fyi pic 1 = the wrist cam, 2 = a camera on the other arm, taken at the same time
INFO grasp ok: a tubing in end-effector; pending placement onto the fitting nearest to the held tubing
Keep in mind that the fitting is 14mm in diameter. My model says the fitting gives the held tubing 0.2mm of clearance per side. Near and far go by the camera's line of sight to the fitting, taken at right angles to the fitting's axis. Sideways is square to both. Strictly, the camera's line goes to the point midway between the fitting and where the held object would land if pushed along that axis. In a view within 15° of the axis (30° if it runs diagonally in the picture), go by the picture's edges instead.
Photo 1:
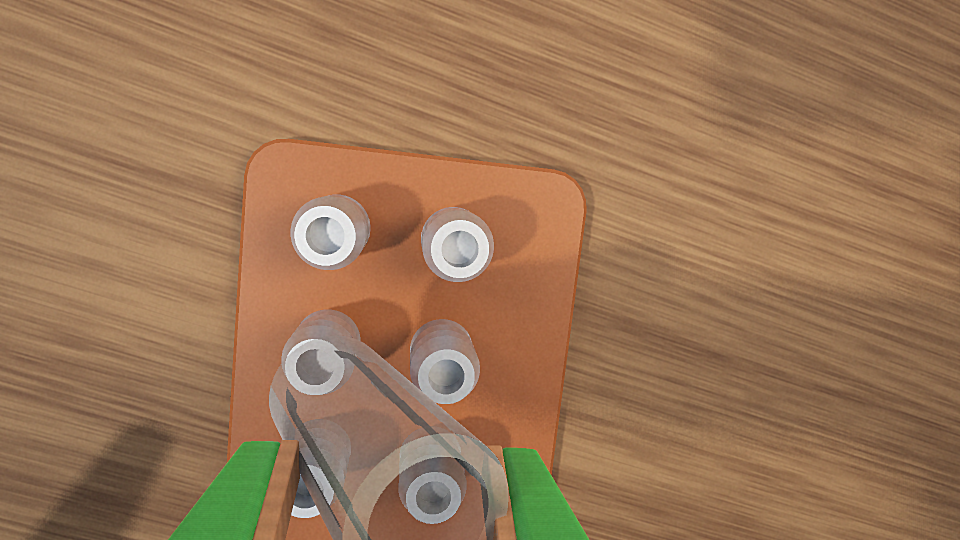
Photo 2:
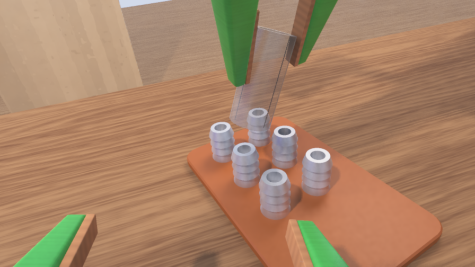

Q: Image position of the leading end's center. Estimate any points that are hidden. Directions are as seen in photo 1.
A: [329, 392]
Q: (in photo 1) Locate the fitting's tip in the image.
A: [314, 367]
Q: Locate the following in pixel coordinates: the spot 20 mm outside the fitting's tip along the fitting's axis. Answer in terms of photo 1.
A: [296, 404]
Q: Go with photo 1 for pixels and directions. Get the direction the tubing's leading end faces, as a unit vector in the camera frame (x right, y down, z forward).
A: [-0.47, -0.16, 0.87]
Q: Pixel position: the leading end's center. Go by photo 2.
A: [249, 122]
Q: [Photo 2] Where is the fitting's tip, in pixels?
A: [244, 149]
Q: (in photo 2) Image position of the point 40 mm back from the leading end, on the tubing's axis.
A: [272, 36]
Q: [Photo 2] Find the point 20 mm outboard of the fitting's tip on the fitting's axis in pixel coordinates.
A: [240, 114]
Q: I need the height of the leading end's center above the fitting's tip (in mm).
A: 13.7 mm
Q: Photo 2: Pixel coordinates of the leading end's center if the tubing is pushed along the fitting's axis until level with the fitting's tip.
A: [251, 145]
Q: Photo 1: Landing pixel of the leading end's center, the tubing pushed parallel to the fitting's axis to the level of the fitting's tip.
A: [338, 367]
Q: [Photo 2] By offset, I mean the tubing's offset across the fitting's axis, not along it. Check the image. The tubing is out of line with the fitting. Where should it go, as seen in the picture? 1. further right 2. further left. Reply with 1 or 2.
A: 2
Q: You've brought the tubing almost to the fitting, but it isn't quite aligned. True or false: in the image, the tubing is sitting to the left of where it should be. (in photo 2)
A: False
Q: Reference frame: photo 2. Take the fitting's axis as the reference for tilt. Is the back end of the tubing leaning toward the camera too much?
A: No
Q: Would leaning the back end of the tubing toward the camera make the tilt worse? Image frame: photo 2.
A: No
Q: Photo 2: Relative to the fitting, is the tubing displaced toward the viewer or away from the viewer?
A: Away from the viewer
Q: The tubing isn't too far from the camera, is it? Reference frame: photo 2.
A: Yes, it is.
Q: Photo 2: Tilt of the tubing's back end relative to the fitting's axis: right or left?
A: right
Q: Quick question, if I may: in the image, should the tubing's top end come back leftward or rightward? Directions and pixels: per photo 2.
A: It should come back 19° leftward.
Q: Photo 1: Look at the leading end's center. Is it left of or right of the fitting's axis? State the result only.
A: right
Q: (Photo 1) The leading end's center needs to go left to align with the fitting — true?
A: yes
